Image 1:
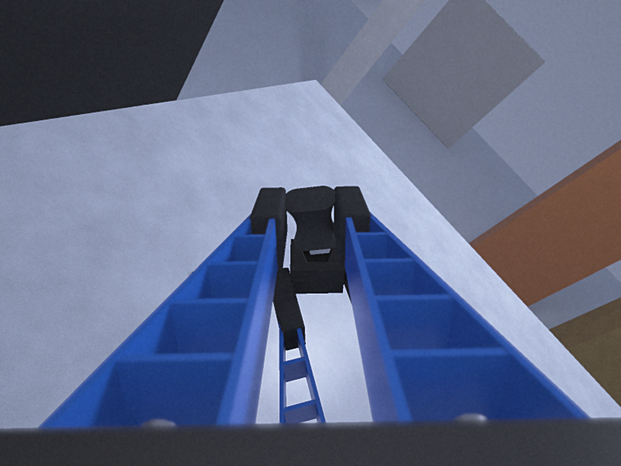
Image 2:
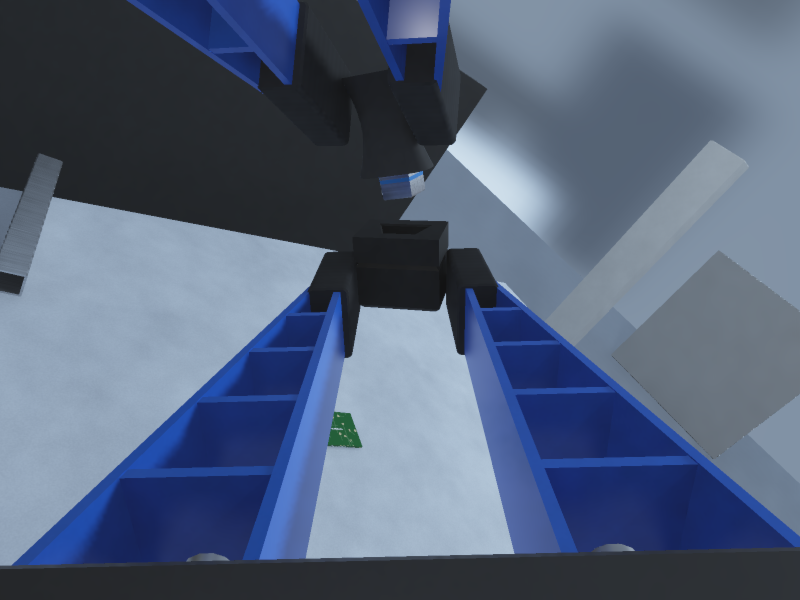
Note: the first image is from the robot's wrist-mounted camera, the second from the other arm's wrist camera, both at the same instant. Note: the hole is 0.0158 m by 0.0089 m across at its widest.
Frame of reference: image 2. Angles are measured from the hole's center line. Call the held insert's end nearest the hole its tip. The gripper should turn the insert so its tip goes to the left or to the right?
So the tip goes to the left.
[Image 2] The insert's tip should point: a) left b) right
a
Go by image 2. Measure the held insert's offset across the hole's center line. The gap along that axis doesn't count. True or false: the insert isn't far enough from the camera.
True
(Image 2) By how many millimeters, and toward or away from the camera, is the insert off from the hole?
4.5 mm toward the camera.
